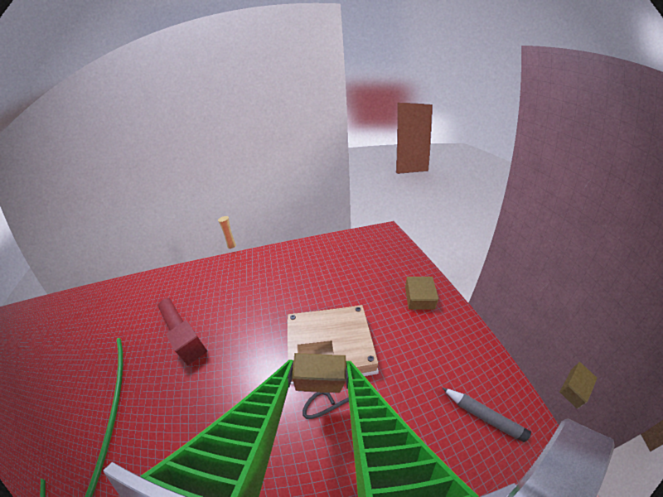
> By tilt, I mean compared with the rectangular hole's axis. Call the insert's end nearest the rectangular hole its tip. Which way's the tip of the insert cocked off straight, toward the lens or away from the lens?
Away

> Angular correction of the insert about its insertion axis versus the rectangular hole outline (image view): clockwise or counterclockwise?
counterclockwise

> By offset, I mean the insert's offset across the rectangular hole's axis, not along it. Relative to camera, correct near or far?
Far

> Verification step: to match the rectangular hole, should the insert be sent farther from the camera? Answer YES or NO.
YES

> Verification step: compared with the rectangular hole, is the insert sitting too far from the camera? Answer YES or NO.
NO

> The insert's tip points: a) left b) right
a

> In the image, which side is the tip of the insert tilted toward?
Left
